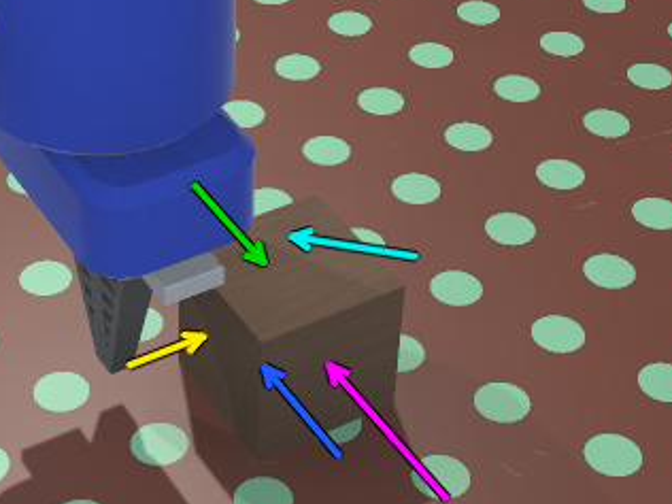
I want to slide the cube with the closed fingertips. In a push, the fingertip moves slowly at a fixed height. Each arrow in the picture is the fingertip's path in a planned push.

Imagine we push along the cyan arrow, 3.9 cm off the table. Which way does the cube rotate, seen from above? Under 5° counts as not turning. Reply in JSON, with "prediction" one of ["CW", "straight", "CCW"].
{"prediction": "CCW"}
